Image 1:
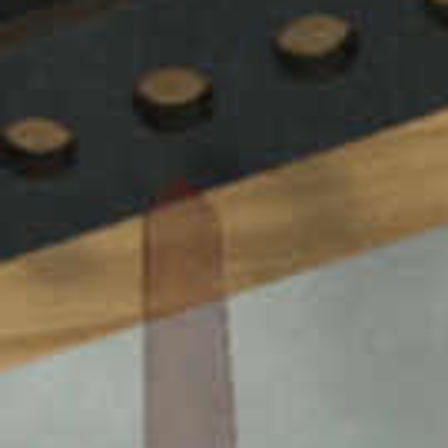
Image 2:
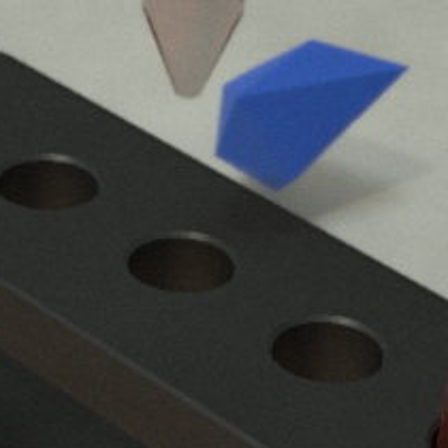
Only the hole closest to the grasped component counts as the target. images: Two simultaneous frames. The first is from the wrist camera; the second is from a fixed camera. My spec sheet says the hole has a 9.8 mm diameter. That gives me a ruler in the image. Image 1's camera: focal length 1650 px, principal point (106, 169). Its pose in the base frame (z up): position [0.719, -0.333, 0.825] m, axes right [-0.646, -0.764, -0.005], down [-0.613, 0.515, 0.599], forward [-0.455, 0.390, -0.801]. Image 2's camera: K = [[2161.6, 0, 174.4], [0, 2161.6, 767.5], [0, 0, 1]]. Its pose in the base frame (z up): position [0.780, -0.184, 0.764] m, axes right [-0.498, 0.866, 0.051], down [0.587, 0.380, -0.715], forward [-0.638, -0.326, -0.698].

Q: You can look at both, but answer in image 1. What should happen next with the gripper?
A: It's lined up and straight, so slide it straight in.
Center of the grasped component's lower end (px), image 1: (179, 183)
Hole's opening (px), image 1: (173, 104)
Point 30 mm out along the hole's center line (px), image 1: (180, 263)
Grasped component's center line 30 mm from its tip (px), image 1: (187, 367)
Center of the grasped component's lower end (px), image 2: (187, 92)
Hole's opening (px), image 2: (181, 261)
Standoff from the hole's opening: 0.0163 m
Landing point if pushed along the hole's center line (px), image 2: (177, 259)
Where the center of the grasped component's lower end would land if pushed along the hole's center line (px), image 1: (175, 102)
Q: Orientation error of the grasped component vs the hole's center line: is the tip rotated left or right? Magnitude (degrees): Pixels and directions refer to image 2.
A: 0 degrees
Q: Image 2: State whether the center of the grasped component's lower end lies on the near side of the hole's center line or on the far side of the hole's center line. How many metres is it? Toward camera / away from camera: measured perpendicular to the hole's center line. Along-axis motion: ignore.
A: Far side, 0.0002 m
